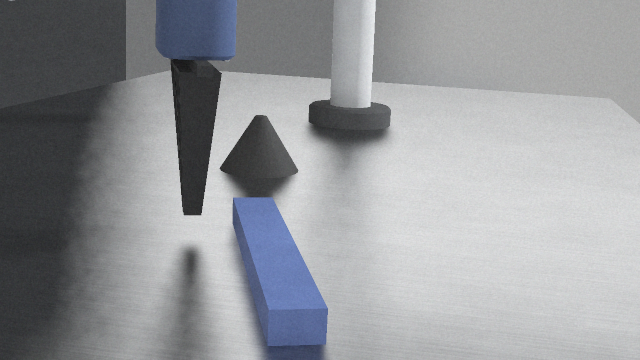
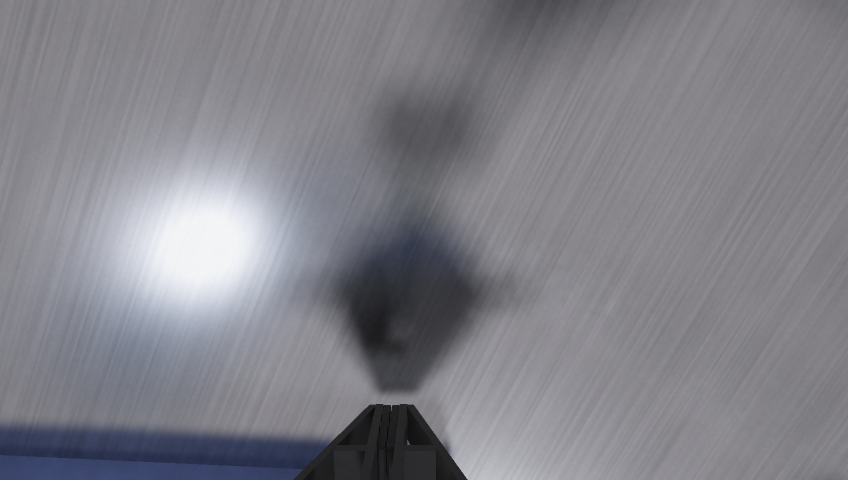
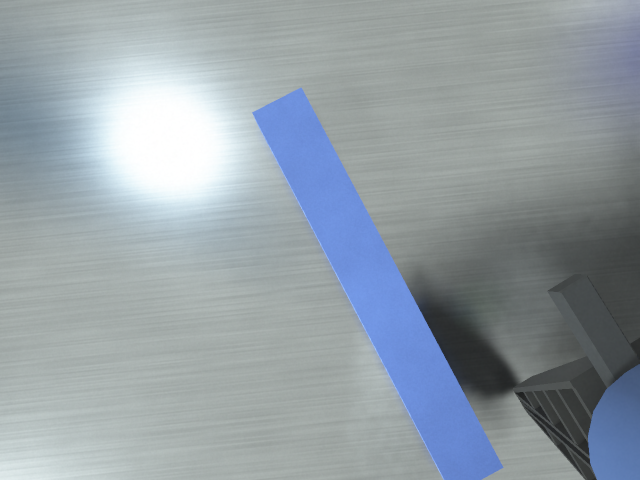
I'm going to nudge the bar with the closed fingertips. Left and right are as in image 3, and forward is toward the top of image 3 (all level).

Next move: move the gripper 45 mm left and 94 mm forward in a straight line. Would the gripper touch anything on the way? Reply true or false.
false
